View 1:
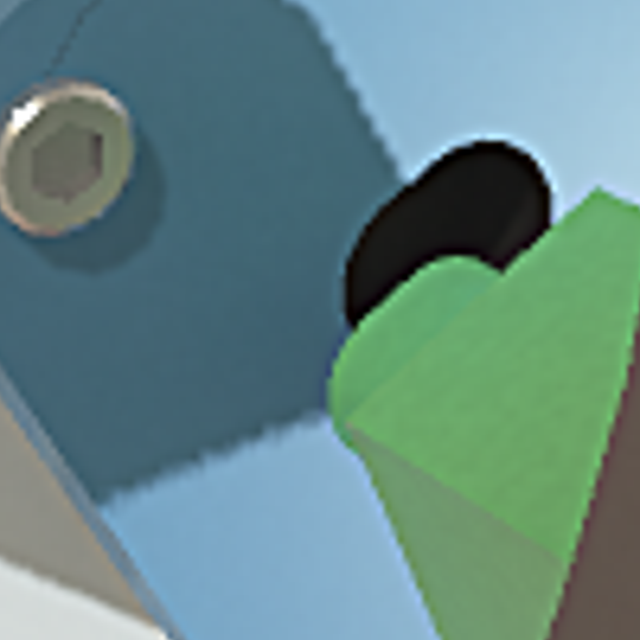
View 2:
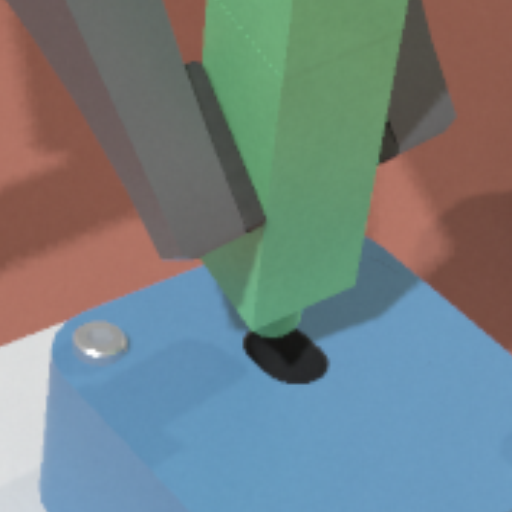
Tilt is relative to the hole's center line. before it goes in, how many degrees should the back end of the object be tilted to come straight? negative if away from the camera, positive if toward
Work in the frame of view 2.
-14°
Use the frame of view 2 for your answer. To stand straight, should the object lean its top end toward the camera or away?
away
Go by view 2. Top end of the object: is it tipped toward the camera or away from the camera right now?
toward
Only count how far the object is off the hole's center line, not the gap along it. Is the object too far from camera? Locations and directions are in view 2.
Yes
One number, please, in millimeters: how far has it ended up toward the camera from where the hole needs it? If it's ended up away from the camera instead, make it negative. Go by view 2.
-3 mm
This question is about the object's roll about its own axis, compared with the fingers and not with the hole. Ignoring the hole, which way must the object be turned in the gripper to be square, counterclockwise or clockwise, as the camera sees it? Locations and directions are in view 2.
It must be turned counterclockwise in the gripper.
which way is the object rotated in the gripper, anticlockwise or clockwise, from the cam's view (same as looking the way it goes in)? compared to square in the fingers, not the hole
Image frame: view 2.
clockwise
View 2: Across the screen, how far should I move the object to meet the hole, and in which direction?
3 mm to the right
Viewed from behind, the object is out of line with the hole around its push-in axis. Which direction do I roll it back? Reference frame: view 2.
Counterclockwise
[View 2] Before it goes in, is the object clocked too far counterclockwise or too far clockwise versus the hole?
clockwise
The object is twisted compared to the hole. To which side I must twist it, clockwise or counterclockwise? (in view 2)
Counterclockwise
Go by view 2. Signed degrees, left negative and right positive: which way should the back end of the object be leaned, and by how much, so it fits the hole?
+2°
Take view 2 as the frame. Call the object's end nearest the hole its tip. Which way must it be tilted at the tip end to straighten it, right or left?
left
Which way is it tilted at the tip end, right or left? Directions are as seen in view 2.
right
